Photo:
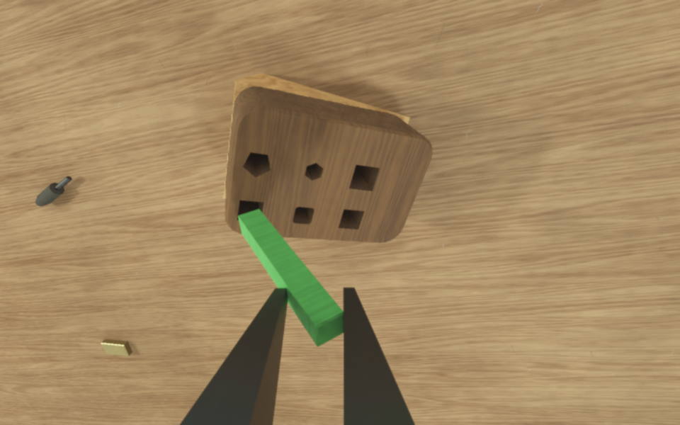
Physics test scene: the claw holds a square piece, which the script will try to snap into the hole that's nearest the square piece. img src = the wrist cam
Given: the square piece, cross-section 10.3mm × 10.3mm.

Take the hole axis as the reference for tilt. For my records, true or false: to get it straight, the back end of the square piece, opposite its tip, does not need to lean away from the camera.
False
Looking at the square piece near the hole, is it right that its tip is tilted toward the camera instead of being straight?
No
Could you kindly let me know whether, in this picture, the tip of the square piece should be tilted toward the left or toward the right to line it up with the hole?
The tip should be tilted toward the right.
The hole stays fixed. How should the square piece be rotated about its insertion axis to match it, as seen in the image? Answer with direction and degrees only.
clockwise 16 degrees
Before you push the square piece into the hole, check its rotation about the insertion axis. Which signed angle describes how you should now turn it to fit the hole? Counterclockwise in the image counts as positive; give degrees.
-16°
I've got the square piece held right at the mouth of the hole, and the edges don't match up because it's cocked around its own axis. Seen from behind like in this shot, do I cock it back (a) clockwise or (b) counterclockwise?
a
